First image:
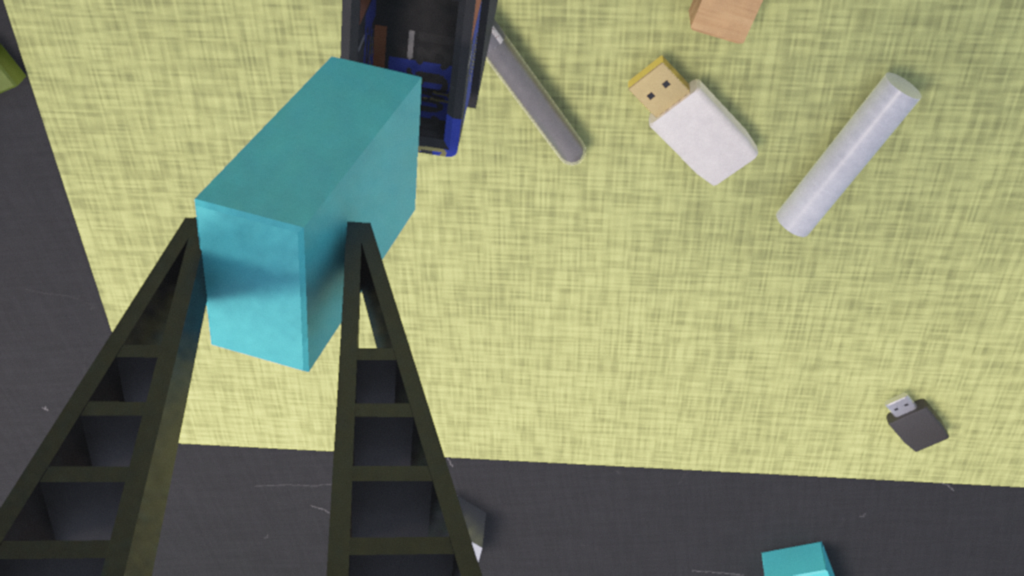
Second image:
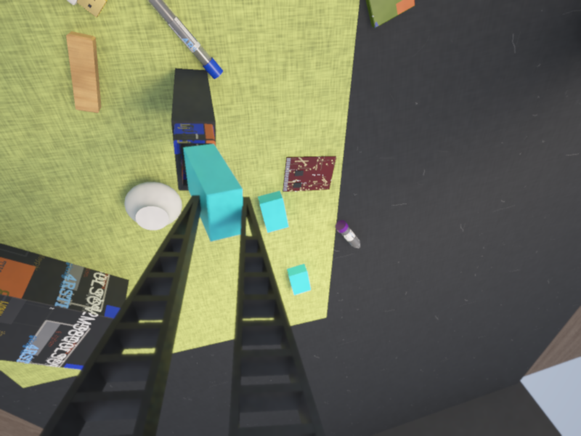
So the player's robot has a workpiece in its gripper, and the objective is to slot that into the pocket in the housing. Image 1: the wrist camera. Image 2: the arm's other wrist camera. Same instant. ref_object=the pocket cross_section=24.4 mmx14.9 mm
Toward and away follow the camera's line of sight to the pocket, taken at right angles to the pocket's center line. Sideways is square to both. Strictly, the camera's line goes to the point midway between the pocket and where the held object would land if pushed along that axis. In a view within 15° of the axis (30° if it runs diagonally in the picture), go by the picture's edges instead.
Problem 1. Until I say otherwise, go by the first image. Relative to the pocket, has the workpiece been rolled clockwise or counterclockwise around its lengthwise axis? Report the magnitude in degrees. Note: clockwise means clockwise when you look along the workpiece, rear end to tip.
Counterclockwise, 2°
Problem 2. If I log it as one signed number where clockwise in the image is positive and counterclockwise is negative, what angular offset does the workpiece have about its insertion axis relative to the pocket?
-2°
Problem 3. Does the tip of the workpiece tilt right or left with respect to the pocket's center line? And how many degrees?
Right, 12°
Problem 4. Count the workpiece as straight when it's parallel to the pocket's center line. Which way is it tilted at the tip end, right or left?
right
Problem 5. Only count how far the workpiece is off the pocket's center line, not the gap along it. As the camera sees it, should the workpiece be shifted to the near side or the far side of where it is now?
the near side
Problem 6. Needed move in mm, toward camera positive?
6.1 mm
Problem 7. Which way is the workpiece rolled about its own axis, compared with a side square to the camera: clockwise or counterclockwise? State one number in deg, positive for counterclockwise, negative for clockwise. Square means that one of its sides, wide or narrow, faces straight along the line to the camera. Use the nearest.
31
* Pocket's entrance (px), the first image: [403, 69]
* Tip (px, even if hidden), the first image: [376, 134]
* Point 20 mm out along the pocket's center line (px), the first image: [381, 135]
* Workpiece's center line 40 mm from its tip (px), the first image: [253, 290]
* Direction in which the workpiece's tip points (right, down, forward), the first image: [0.28, -0.59, 0.75]
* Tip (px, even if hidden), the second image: [200, 167]
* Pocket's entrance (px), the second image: [196, 166]
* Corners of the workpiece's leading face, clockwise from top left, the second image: [184, 147], [212, 144], [215, 184], [189, 189]
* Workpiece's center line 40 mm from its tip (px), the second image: [226, 216]
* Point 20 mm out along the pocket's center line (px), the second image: [197, 188]
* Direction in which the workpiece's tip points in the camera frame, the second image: [-0.44, -0.59, 0.68]
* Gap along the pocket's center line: 10.6 mm
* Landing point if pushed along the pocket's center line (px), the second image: [200, 156]
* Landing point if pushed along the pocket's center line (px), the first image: [388, 100]
